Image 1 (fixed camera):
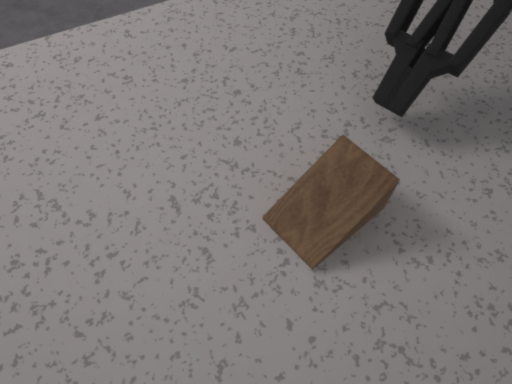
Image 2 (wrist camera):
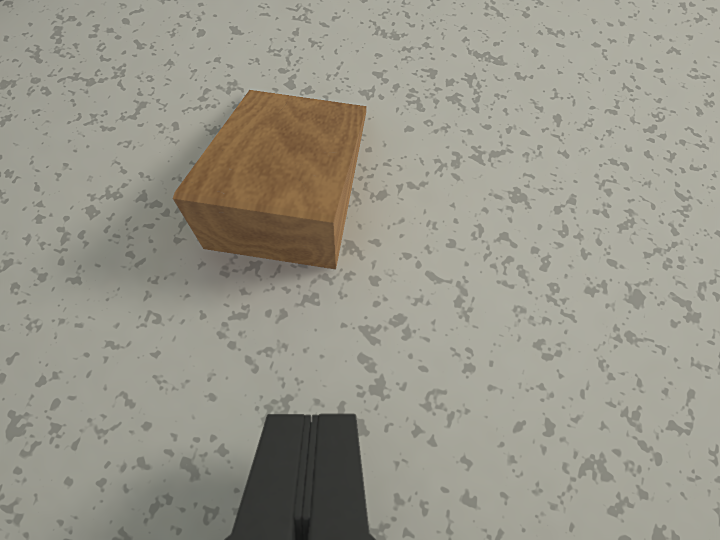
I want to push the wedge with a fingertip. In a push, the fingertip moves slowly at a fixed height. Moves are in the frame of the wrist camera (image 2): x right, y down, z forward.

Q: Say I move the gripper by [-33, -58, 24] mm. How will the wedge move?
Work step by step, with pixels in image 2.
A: The push goes from [312, 442] to [204, 206].
In image 2, it goes mostly up.
The center of mass is at [281, 179]. Projected to the push's height, it's at [278, 170].
The push's line passes left of the center of mass.
Pushing up, left of the center of mass, turns it clockwise.
Answer: It slides, and turns clockwise by about 20° (seen from above).
